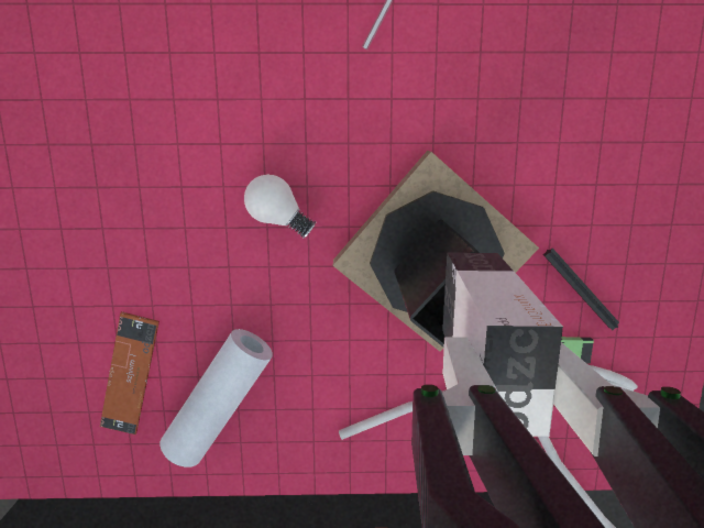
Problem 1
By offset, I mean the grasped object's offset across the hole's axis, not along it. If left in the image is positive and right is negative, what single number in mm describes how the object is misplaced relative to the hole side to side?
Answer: -3.0 mm

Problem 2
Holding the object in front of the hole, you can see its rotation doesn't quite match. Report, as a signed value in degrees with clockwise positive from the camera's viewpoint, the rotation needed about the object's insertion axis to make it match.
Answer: +40 degrees

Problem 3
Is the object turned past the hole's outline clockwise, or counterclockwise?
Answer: counterclockwise

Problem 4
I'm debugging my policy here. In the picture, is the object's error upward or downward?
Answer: Upward

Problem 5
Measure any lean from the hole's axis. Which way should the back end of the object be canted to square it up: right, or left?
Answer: It should be canted right.

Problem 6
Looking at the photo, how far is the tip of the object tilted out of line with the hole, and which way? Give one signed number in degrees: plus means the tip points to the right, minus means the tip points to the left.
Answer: 3°
